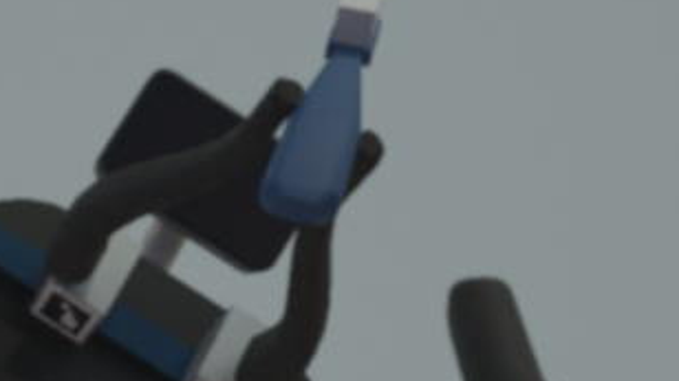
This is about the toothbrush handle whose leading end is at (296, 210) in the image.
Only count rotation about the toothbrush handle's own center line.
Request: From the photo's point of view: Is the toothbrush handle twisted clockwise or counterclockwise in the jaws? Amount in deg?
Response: 24° counterclockwise

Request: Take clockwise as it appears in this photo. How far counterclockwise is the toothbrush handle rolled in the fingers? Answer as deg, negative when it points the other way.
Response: +24

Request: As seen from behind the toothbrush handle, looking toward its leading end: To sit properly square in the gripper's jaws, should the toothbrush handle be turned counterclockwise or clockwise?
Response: Counterclockwise
